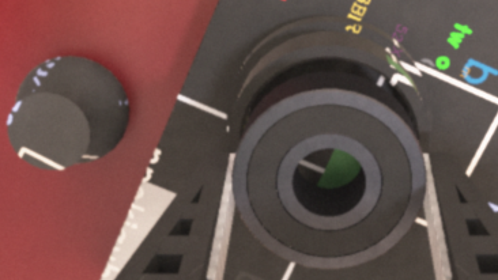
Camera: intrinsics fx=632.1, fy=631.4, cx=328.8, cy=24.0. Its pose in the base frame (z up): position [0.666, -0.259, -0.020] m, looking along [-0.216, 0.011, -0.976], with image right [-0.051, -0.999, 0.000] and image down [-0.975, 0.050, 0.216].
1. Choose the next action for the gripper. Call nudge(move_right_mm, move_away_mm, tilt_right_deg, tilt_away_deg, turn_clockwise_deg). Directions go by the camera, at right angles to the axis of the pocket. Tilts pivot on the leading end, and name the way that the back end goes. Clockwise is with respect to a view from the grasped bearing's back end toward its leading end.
nudge(0.0, -0.1, 0, 0, 0)
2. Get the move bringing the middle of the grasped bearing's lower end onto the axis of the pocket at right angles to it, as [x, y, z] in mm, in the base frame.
[0.1, 0.0, 0.0]
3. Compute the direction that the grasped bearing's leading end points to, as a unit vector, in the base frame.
[0.00, 0.00, -1.00]
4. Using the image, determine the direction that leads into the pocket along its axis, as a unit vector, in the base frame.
[0.00, 0.00, -1.00]
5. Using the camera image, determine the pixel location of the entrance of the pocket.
(329, 143)
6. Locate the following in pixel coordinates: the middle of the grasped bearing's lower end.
(329, 156)
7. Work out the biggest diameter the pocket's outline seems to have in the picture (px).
173
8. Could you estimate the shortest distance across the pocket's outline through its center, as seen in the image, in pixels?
161
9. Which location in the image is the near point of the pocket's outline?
(329, 60)
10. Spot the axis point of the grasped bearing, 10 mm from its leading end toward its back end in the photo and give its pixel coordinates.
(329, 182)
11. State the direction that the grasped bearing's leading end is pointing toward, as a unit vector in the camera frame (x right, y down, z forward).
[0.00, -0.21, 0.98]
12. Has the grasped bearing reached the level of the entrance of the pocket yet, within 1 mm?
no
